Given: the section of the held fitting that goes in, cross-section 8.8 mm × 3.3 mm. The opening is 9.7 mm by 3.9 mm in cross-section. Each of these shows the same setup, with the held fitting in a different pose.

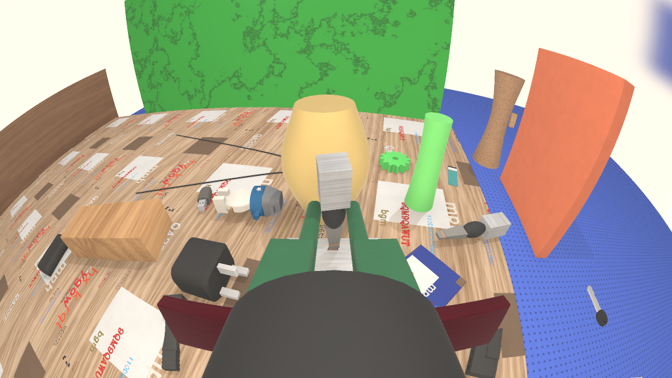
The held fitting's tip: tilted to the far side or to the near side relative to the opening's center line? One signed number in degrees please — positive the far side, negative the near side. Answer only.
6
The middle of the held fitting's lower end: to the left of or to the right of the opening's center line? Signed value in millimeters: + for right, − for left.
0.8
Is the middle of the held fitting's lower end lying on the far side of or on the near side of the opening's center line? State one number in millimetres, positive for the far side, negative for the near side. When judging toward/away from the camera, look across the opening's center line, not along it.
-1.2
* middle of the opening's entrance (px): (332, 248)

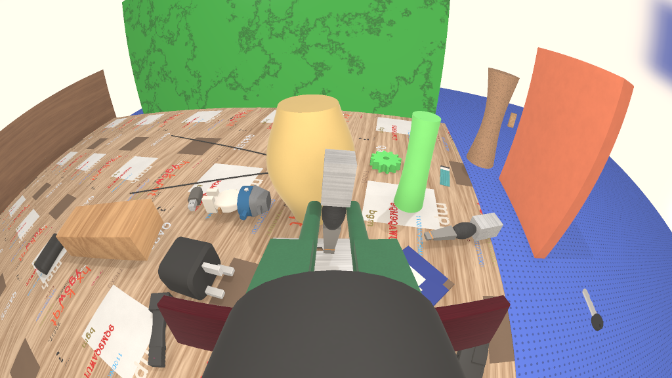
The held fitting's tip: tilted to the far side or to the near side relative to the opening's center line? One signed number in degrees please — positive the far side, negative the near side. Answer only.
-1
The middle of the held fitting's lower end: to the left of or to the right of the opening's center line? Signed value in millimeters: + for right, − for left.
8.9
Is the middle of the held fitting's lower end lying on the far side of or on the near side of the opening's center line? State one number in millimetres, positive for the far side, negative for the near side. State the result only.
-6.6
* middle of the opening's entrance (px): (317, 248)

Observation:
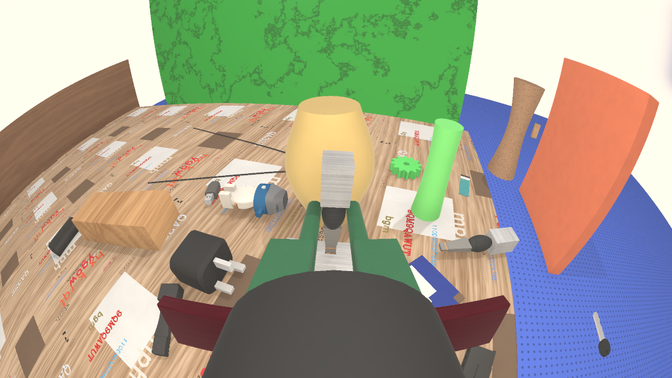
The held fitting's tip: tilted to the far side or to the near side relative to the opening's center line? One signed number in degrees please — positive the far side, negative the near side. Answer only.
1
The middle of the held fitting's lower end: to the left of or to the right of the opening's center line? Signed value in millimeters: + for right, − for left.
-0.2
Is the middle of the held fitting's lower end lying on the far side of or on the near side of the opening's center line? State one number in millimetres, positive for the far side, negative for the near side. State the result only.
-1.7
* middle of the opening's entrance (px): (330, 252)

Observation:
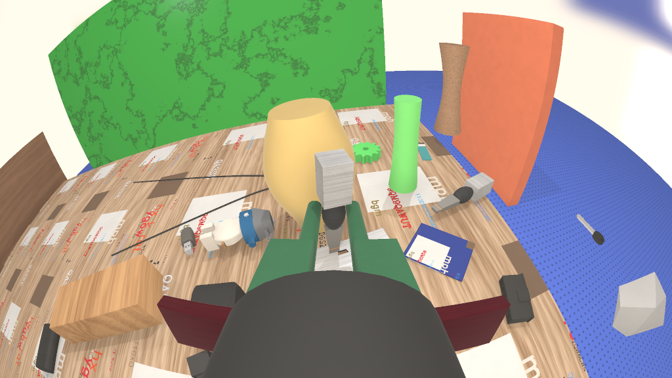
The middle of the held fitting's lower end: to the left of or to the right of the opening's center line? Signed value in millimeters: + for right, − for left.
-7.2
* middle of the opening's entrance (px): (342, 251)
